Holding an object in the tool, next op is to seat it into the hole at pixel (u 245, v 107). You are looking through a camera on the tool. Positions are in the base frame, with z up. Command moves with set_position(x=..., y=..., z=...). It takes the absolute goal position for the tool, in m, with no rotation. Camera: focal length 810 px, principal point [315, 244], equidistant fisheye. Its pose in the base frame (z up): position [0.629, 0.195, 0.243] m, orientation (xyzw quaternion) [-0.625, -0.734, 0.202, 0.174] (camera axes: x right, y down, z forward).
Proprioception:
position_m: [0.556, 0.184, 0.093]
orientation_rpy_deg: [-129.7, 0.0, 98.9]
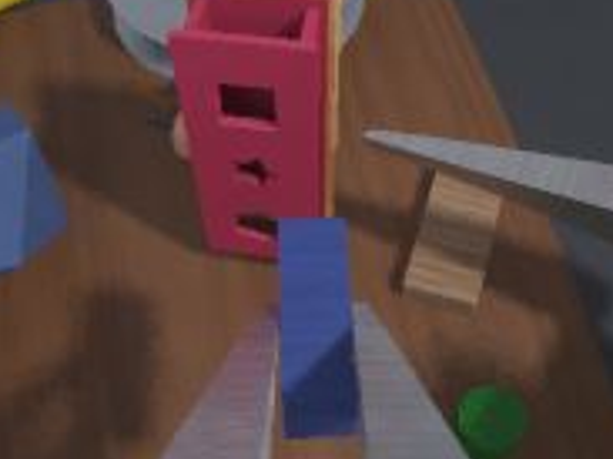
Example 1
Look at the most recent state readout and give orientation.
[-129.7, 0.0, 98.9]
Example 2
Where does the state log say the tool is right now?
[0.556, 0.184, 0.093]
